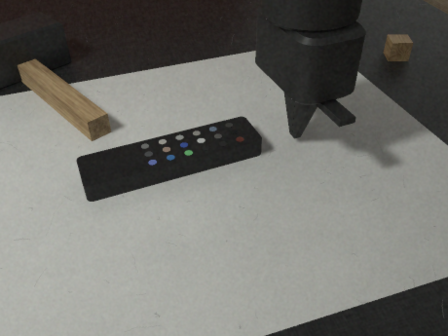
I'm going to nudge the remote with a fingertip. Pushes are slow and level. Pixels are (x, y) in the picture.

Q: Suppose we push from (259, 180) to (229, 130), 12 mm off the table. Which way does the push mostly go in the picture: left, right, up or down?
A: up

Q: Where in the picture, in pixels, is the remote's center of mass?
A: (171, 156)

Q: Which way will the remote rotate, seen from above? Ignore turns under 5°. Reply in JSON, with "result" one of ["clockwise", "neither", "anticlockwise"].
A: {"result": "anticlockwise"}
